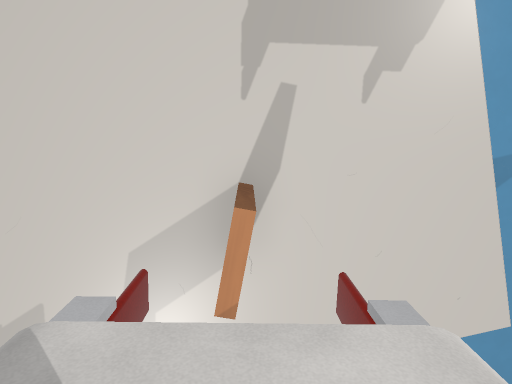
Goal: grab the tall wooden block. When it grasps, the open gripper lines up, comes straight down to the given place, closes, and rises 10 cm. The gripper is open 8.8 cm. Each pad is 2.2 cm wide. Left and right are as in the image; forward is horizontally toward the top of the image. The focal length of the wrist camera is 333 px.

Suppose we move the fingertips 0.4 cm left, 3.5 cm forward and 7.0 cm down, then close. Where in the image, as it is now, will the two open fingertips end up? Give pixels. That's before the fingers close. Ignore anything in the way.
[171, 191] and [304, 194]

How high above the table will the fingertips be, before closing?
6.9 cm

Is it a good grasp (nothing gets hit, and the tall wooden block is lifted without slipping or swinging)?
Yes.
